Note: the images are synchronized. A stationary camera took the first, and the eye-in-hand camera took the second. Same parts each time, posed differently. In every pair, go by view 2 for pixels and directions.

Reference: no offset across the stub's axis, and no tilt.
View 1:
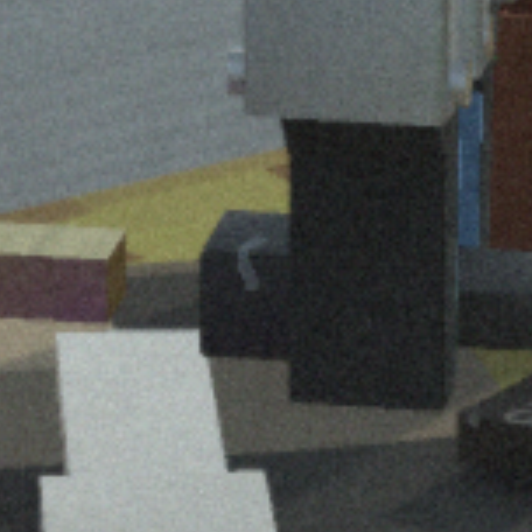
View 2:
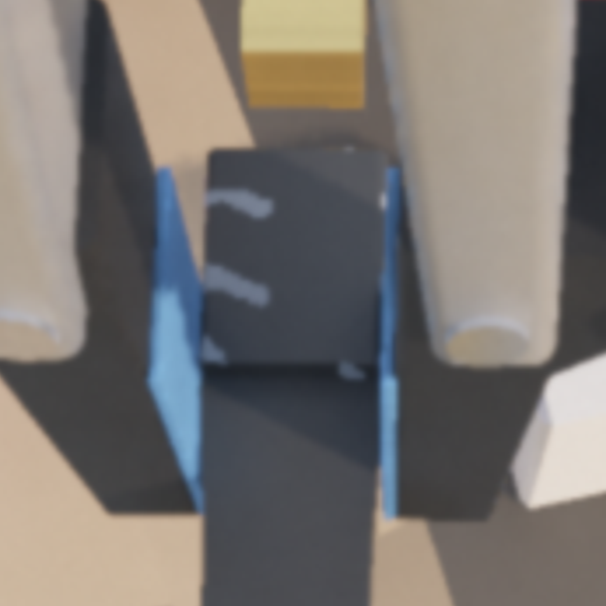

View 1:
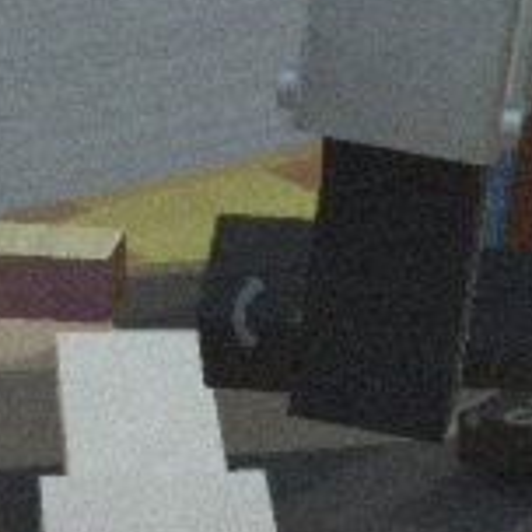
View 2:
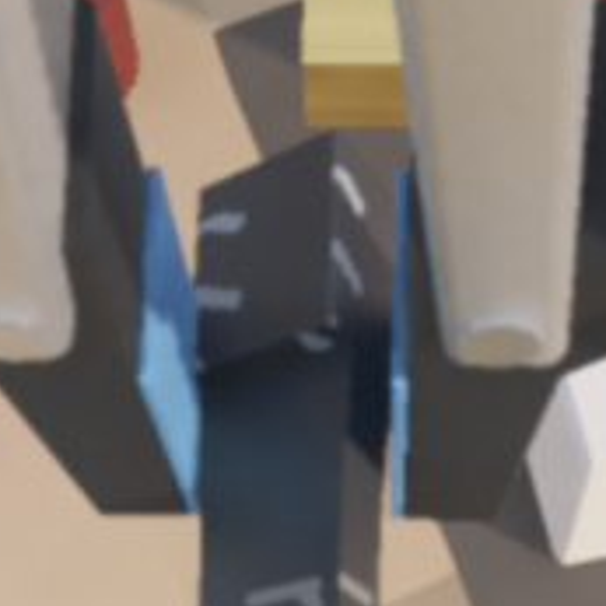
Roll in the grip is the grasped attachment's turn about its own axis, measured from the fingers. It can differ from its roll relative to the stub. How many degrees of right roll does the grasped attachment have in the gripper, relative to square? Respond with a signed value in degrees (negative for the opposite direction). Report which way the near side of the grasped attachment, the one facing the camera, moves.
-30.0
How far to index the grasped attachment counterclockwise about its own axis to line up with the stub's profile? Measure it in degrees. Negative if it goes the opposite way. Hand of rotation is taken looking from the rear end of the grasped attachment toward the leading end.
-30.0
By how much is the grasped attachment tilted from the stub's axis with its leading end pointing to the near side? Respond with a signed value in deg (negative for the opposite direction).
0.4
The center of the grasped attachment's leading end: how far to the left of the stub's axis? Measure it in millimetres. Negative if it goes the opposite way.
5
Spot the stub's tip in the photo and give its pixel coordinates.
(361, 95)

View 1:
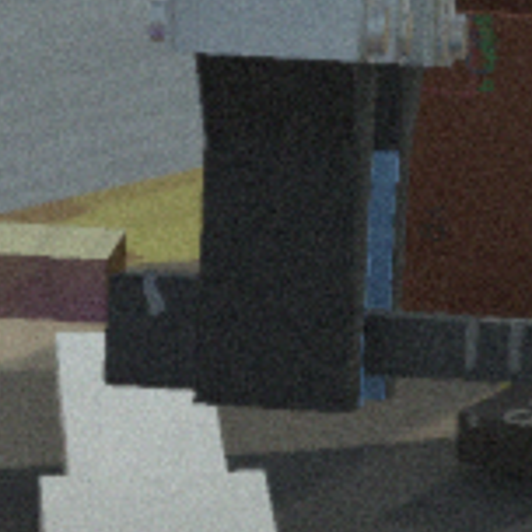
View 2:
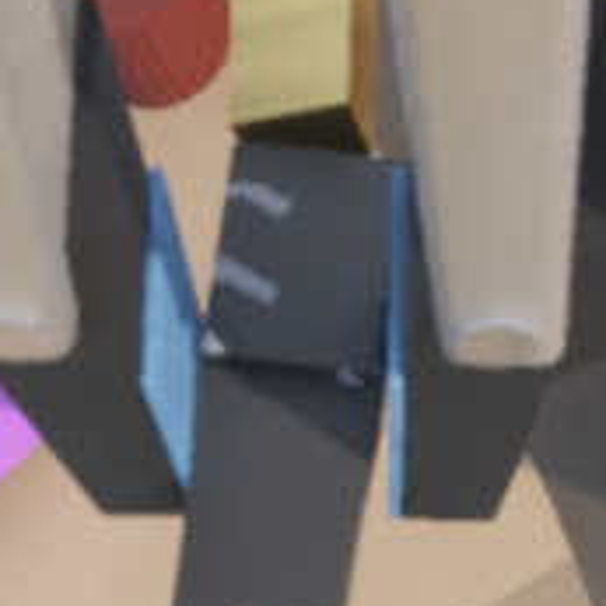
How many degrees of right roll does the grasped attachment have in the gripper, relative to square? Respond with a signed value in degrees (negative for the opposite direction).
0.0
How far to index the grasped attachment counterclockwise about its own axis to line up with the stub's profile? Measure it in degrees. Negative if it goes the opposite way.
16.6
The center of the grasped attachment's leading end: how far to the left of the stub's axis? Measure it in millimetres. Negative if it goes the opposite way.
-2
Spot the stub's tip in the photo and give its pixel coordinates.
(301, 140)

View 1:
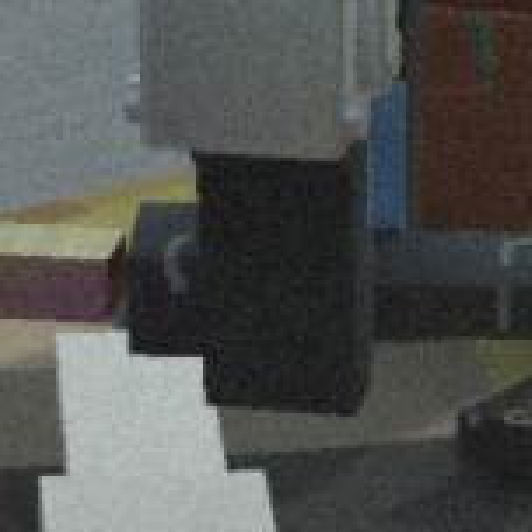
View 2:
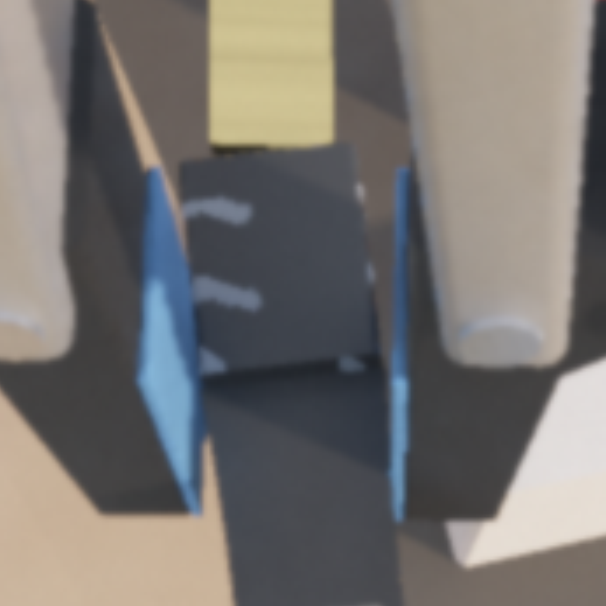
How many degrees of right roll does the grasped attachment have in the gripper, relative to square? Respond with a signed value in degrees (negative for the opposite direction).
0.0
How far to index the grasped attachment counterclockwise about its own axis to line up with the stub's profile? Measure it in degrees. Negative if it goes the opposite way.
-5.5
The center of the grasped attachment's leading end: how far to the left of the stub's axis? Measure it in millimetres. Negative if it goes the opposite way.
0
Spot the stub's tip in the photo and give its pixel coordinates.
(271, 171)

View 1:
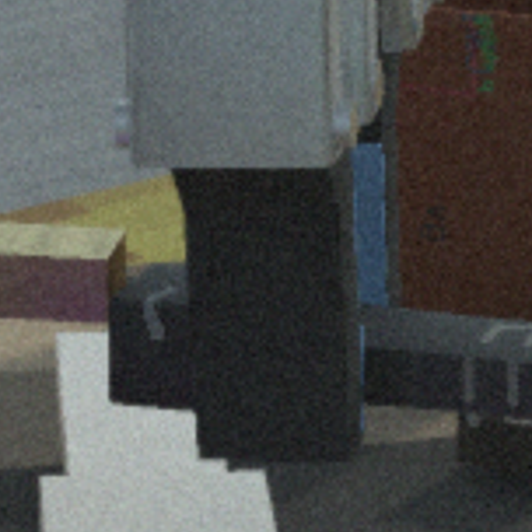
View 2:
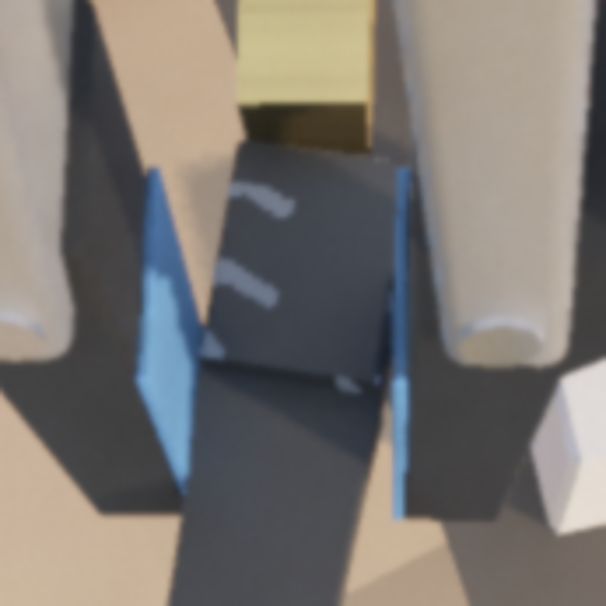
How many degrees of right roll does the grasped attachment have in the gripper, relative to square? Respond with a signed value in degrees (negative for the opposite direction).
0.0
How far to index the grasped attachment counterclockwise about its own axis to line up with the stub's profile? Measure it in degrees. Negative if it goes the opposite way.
2.0
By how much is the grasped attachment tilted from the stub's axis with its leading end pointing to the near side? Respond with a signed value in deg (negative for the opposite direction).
-0.1
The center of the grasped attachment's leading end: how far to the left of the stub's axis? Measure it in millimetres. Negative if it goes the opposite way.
-2
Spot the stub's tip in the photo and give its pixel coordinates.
(305, 129)
